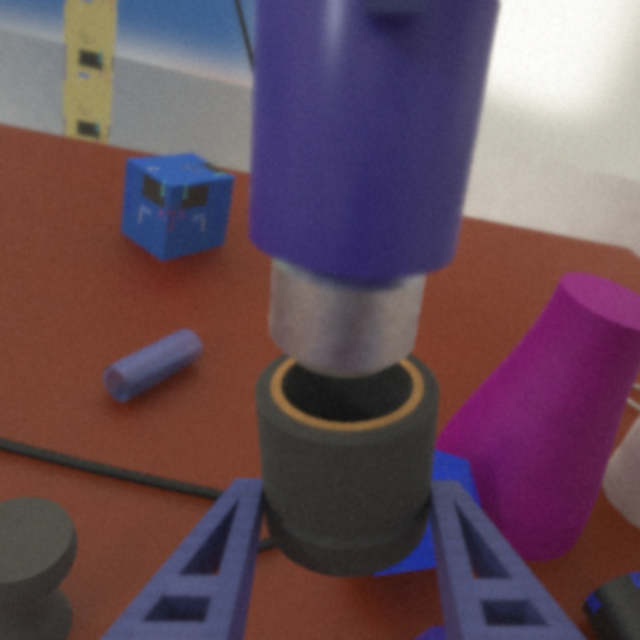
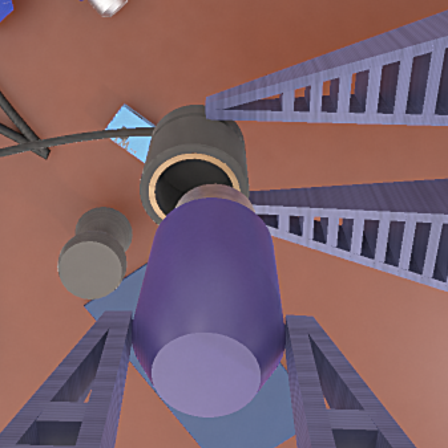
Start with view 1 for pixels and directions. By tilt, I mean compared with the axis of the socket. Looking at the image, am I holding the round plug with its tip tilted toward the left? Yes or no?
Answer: Yes

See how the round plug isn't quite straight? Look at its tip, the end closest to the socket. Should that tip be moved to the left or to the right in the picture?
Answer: Right

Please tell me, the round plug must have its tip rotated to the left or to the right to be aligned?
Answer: To the right.

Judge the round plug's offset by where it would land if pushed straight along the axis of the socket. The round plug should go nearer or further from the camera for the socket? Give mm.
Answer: Further, 4.6 mm.

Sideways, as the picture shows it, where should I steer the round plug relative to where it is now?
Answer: Further right
